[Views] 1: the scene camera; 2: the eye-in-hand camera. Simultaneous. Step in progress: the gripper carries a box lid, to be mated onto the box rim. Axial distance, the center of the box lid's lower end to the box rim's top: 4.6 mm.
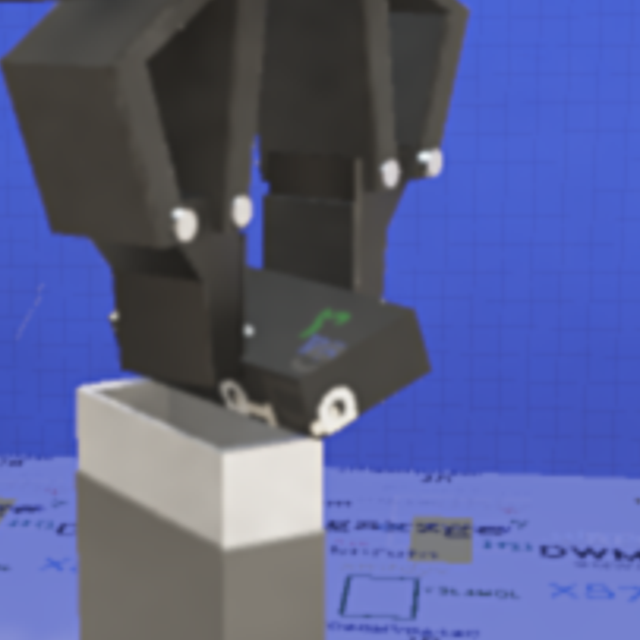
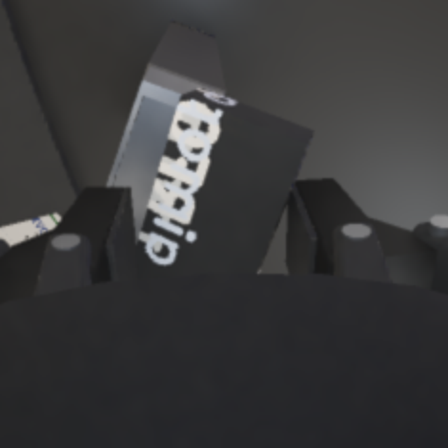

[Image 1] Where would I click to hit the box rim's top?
(192, 411)
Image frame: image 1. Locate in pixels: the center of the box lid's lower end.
(271, 372)
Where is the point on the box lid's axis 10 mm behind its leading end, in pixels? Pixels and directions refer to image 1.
(255, 322)
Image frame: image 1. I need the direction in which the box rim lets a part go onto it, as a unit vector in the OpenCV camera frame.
[0.04, 0.97, 0.24]
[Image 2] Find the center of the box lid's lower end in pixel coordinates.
(215, 228)
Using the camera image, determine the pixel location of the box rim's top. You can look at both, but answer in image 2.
(146, 198)
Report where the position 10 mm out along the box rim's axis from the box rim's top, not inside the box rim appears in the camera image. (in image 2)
(141, 218)
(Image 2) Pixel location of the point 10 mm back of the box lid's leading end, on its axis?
(201, 246)
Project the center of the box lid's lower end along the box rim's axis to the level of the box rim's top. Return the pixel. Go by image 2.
(215, 218)
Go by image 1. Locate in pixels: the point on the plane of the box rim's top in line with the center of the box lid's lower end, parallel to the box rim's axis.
(271, 397)
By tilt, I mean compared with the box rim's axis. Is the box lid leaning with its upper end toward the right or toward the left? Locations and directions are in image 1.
Its upper end is leaning toward the left.
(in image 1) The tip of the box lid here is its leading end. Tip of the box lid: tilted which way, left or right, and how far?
16° to the right
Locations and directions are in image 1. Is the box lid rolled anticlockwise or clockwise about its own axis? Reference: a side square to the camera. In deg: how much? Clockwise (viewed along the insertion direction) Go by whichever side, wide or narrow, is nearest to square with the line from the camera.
anticlockwise, 31°
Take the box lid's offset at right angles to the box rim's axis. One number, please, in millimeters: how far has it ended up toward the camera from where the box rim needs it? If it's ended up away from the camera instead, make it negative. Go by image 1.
-9 mm
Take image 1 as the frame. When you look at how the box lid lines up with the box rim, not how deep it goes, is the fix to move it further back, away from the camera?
No
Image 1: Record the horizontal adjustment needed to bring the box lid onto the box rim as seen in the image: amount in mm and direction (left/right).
14 mm left
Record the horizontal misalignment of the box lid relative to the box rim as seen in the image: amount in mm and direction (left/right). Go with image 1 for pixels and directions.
14 mm right
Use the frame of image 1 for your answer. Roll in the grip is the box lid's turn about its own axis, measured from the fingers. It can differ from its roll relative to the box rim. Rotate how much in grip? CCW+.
+20°
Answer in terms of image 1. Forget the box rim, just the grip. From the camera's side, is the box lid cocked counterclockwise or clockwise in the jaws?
clockwise
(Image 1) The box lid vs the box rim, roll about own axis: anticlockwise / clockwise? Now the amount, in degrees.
anticlockwise, 4°
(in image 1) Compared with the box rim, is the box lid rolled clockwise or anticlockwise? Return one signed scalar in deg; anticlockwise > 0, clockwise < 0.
+4
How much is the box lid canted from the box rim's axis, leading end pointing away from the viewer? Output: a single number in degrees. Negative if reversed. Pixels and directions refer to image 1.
+12
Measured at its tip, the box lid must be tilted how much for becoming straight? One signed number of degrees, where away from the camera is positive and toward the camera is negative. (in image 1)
-12°
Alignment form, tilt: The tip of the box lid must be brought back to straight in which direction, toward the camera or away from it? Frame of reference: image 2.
The tip must be brought back 4° toward the camera.
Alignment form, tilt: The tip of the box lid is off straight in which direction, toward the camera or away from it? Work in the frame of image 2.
The tip is off straight by 4° away from the camera.
